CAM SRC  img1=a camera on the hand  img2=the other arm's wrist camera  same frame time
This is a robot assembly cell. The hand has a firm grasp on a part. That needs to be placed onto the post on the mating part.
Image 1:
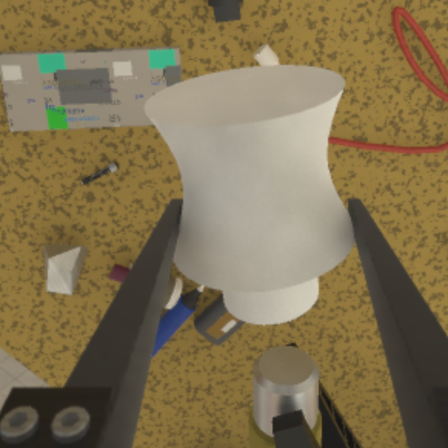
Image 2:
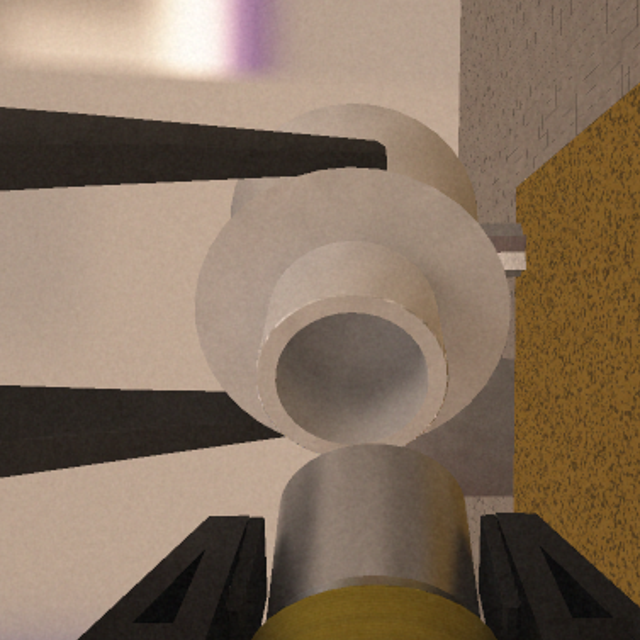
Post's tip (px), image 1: [286, 364]
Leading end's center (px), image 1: [271, 293]
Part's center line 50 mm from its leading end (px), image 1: [252, 151]
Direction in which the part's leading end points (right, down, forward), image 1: [0.12, 0.94, 0.31]
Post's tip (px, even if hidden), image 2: [372, 501]
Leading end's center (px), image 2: [352, 381]
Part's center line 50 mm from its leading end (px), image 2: [354, 259]
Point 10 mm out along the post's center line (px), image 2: [372, 446]
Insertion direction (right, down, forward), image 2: [0.01, 0.54, -0.84]
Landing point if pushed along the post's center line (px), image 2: [348, 531]
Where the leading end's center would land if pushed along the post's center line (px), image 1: [270, 371]
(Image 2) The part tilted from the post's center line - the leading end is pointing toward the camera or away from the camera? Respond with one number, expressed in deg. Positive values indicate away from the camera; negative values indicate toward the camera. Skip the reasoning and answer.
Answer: -7
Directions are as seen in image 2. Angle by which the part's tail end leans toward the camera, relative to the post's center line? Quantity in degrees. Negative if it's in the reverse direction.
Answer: -7
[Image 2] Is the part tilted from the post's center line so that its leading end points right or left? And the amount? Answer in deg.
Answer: 0 deg
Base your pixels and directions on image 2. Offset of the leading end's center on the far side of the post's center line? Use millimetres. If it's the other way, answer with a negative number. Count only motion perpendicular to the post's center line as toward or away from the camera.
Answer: 5.5
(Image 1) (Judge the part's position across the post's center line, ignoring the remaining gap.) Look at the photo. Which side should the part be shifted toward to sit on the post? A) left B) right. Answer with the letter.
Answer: B
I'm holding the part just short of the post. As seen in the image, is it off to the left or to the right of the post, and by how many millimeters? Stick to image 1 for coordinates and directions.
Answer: To the left, 5.3 mm
